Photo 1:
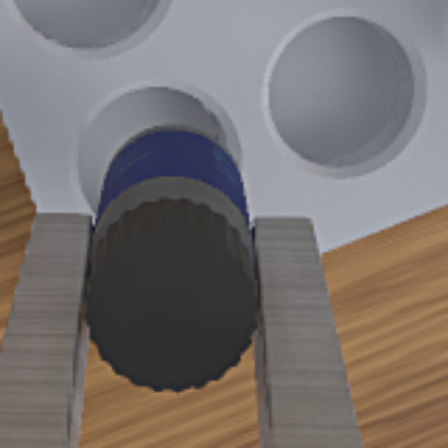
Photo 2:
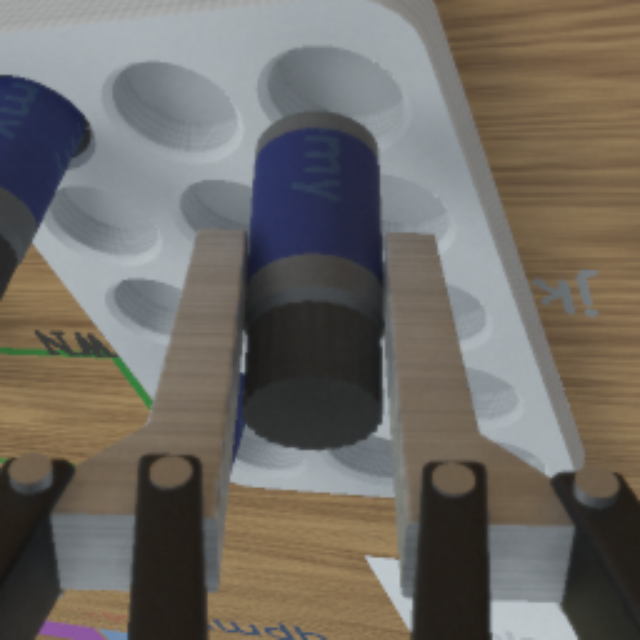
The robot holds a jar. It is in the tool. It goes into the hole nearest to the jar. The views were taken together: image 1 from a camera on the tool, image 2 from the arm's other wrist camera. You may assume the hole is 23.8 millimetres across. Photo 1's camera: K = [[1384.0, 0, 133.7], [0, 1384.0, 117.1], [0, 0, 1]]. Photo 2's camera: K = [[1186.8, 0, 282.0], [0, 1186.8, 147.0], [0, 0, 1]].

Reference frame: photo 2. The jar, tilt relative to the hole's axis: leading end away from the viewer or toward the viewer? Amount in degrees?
away, 5°
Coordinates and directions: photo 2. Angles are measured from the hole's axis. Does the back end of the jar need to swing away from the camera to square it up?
Yes
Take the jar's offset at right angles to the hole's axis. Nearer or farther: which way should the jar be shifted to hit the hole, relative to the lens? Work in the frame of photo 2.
Farther
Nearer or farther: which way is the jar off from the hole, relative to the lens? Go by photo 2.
Nearer
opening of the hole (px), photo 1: (156, 165)
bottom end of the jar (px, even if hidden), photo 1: (173, 188)
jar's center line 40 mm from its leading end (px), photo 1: (171, 281)
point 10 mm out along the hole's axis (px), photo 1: (170, 179)
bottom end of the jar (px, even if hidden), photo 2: (317, 146)
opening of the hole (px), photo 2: (333, 103)
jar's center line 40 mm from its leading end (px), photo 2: (313, 353)
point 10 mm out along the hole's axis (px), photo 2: (319, 147)
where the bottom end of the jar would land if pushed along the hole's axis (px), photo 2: (331, 98)
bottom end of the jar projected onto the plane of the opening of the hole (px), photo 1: (158, 173)
